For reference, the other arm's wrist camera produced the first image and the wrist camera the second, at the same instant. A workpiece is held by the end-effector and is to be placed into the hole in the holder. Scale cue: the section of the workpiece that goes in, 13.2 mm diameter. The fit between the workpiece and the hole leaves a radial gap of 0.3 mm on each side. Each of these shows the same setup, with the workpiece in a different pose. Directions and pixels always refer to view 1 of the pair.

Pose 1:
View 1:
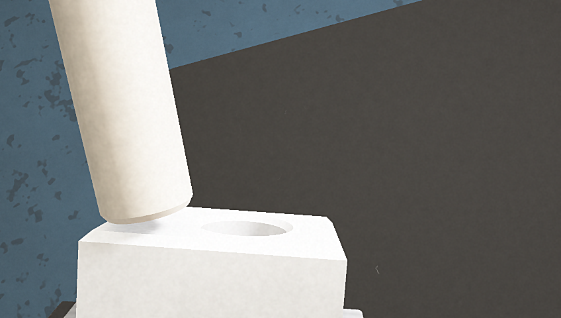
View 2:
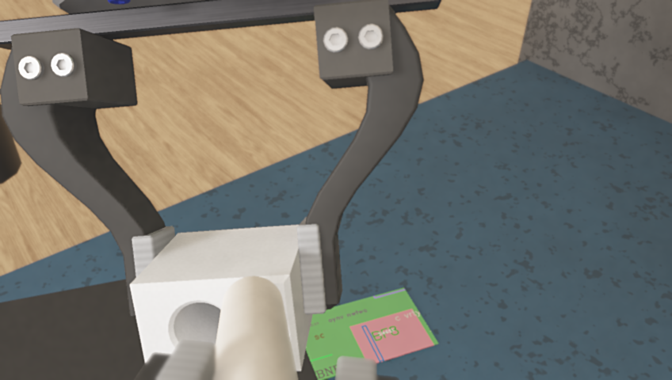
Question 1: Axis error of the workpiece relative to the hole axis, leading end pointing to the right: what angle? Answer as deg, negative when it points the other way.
13.5

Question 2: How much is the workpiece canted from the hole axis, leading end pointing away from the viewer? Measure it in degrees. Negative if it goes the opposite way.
5.6

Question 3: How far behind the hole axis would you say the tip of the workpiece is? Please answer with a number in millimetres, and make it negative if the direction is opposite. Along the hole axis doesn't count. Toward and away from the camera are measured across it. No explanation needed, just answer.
-5.1

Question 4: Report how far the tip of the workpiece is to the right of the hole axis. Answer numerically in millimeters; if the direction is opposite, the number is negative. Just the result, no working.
-14.5
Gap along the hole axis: 2.8 mm

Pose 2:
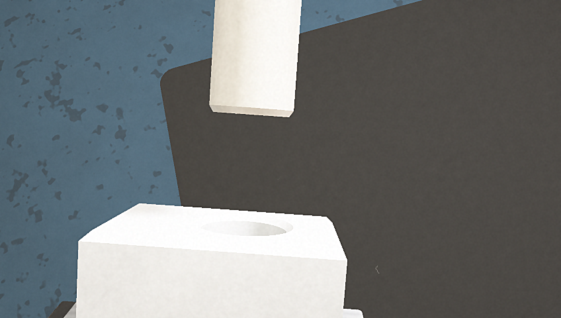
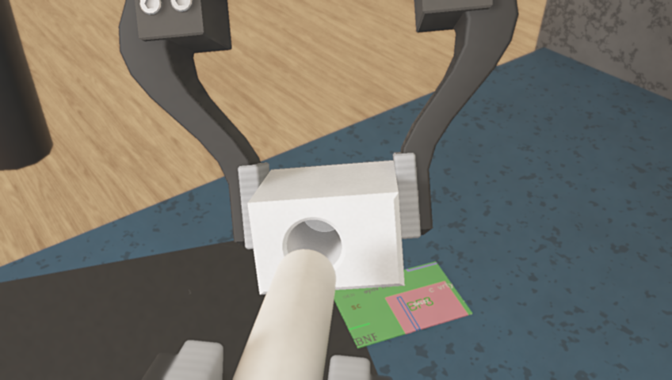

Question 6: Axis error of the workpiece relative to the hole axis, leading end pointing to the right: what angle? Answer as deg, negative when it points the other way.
0.0

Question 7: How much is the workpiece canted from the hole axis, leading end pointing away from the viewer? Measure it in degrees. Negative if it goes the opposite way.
0.0

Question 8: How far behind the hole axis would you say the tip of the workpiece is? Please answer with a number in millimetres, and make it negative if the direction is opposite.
0.0

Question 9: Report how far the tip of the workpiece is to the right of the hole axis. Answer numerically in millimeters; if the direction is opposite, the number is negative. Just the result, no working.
0.0
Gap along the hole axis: 17.5 mm
